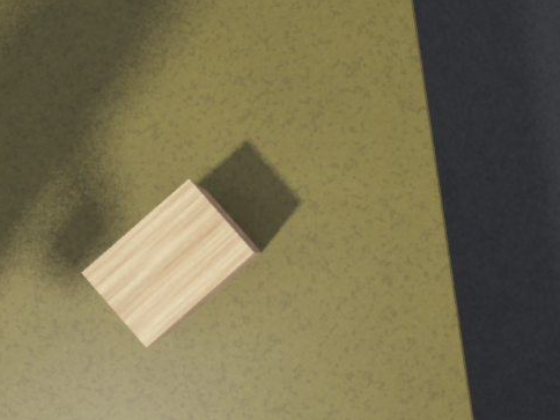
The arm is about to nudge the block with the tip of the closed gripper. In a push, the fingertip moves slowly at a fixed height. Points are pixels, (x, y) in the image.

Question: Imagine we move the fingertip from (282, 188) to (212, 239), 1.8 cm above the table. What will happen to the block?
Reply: It slides along with almost no turn.
